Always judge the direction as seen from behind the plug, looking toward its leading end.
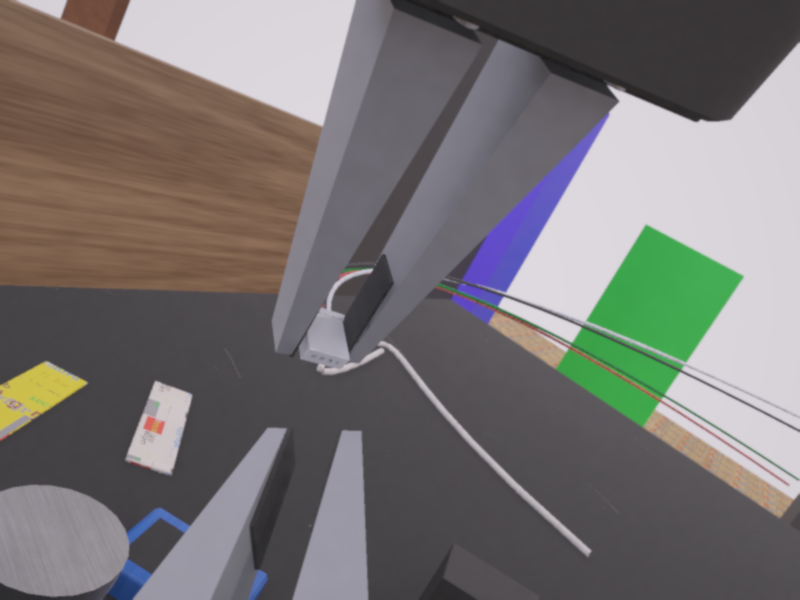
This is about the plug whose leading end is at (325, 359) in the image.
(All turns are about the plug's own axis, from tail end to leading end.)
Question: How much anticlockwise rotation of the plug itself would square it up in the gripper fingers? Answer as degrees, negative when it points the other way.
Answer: -9.4
